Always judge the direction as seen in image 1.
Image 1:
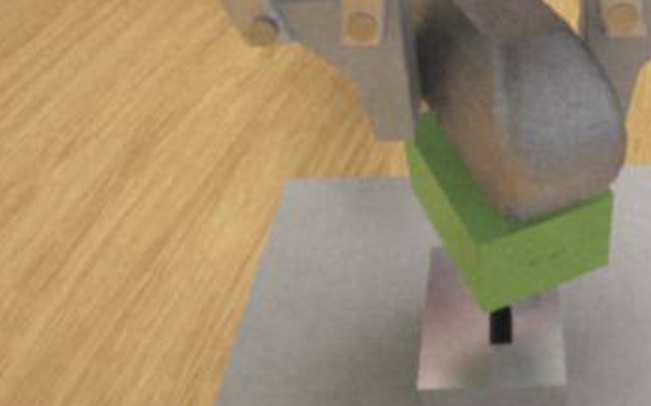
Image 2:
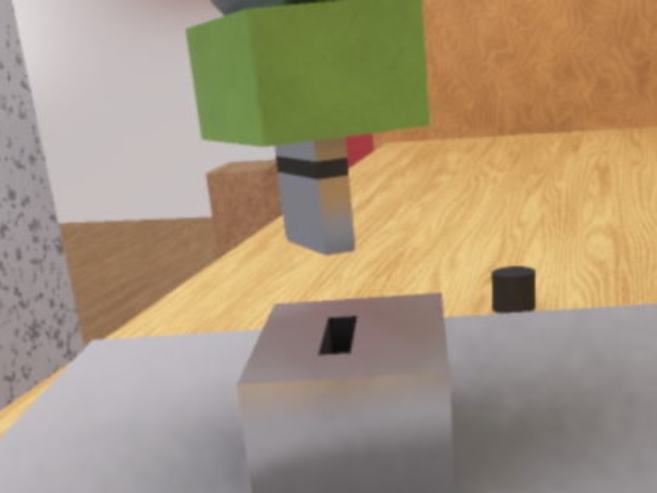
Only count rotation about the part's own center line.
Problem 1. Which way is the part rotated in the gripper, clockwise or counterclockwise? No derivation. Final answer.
counterclockwise
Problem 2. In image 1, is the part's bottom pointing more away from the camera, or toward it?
away
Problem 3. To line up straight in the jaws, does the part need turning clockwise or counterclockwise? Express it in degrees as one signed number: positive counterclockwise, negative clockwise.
-25
